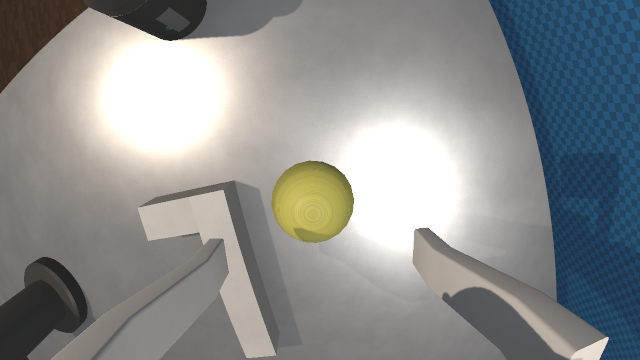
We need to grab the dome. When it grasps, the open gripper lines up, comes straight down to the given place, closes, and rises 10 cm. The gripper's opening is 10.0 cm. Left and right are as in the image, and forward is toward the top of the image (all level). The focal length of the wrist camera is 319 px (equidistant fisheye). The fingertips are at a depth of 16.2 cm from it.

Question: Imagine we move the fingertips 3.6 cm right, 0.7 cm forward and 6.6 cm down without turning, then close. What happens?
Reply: A finger hits the dome on the way in.

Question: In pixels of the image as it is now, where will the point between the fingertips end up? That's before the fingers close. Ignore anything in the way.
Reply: (368, 204)

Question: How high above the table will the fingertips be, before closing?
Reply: 1.9 cm
